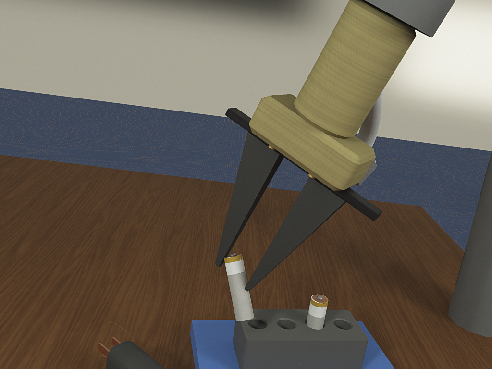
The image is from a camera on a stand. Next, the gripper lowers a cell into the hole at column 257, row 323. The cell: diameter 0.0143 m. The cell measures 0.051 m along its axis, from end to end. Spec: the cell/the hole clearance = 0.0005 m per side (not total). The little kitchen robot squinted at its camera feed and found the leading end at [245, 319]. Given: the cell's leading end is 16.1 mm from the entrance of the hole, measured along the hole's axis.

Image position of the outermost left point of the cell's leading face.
[236, 320]
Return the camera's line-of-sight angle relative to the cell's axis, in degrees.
78
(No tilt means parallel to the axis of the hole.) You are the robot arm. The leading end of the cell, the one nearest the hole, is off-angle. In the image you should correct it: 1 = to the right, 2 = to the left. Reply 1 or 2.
2
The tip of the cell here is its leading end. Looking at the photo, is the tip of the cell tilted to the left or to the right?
To the right.
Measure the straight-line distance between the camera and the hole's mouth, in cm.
44.7 cm
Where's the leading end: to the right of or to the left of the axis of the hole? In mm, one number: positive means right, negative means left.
-10
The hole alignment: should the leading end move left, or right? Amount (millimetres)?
10 mm right
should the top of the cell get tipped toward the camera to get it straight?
yes
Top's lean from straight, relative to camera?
18° away from the camera.
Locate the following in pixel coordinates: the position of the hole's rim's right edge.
[266, 324]
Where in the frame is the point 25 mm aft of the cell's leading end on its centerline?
[238, 287]
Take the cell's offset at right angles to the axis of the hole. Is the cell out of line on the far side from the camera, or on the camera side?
On the camera side, 23 mm.
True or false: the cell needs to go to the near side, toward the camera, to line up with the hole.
False
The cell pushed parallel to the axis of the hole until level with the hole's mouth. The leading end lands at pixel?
[242, 336]
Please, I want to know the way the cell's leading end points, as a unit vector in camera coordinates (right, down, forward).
[0.19, 0.98, -0.03]
